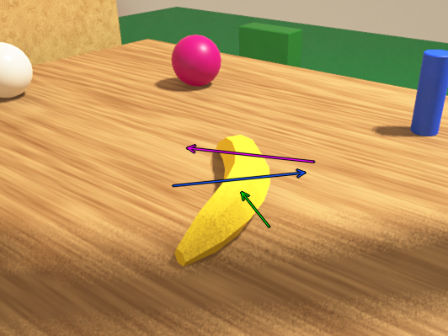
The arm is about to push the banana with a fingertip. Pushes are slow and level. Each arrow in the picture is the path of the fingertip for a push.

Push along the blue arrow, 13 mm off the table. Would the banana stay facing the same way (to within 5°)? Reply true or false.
false
